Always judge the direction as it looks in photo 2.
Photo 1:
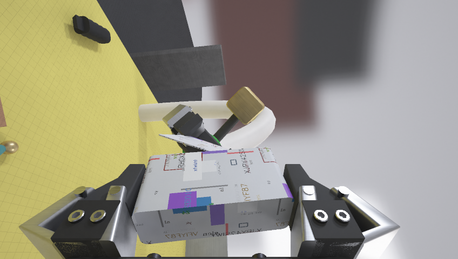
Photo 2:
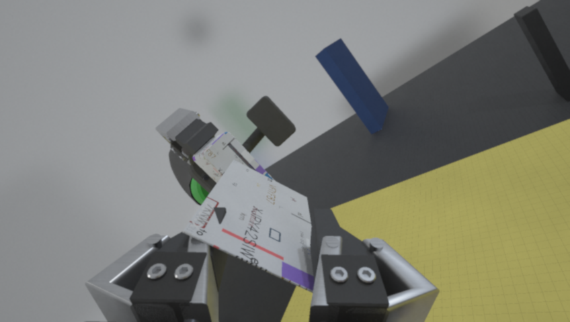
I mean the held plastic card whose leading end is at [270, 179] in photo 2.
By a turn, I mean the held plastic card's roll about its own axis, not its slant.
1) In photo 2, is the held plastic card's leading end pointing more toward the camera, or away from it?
Away

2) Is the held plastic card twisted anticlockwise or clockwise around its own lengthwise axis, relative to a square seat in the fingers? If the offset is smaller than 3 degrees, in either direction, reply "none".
Clockwise

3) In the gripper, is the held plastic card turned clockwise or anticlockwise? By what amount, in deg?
Clockwise, 28 degrees
